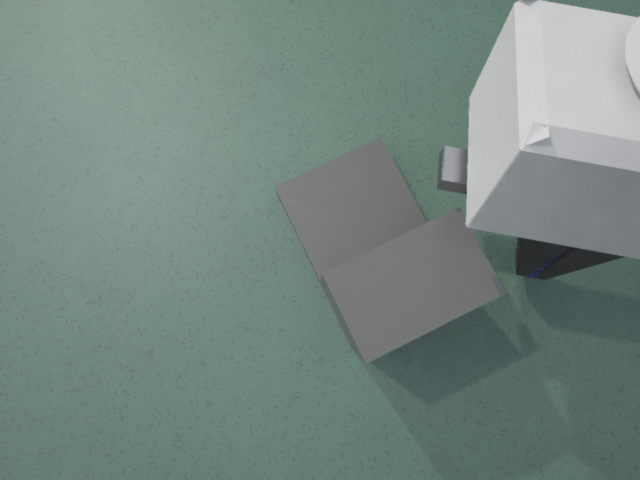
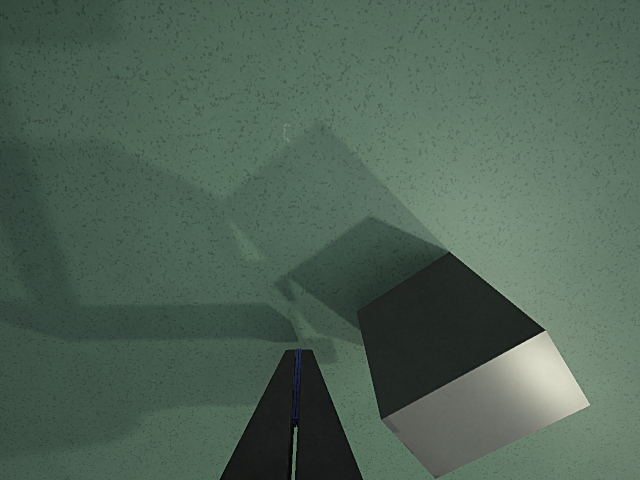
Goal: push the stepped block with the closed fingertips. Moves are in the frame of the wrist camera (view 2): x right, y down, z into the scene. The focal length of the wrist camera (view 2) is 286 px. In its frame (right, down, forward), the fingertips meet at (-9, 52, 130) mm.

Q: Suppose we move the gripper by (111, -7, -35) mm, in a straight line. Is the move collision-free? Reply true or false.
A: false

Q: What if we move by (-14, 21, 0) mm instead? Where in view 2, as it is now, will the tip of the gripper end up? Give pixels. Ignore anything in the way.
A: (267, 401)

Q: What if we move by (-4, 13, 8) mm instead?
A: (291, 373)
